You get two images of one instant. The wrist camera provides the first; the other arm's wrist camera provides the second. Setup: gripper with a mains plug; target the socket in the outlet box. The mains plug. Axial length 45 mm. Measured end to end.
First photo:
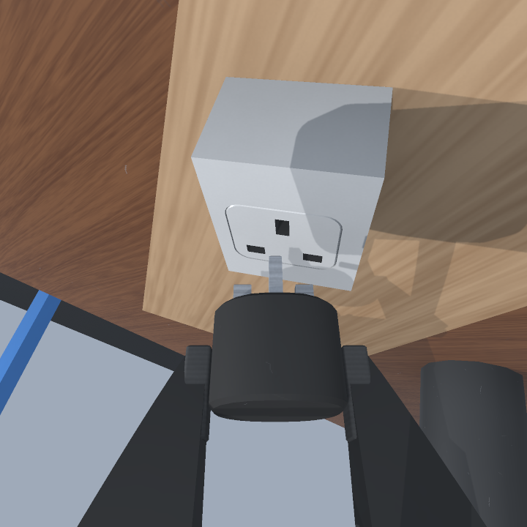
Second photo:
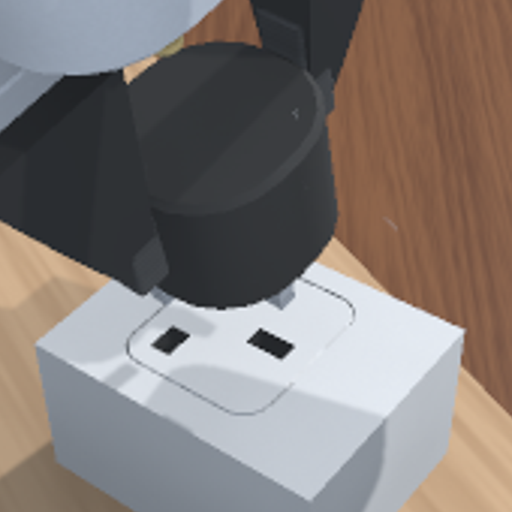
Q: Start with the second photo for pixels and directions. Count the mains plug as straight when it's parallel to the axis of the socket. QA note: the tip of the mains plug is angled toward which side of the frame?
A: Right

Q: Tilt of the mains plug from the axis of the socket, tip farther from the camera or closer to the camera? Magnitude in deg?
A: farther, 11 deg

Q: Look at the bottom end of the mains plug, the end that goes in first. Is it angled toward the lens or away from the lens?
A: away

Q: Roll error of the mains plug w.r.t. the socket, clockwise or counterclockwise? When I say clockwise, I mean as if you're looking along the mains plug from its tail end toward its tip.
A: clockwise

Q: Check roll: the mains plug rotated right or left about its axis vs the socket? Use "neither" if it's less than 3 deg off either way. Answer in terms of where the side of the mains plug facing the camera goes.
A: left
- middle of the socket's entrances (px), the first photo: (283, 240)
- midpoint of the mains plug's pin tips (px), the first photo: (274, 273)
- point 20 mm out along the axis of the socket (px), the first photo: (271, 289)
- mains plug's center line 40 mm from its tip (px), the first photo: (276, 395)
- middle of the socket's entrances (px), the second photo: (240, 328)
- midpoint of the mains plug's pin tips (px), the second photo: (243, 277)
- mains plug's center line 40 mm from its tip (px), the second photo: (210, 137)
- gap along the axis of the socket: 14 mm
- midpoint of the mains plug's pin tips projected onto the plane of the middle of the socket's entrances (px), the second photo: (244, 330)
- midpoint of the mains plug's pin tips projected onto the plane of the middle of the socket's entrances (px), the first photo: (282, 238)

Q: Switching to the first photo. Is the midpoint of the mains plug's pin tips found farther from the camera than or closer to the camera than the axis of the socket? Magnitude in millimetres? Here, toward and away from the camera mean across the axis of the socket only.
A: closer, 1 mm
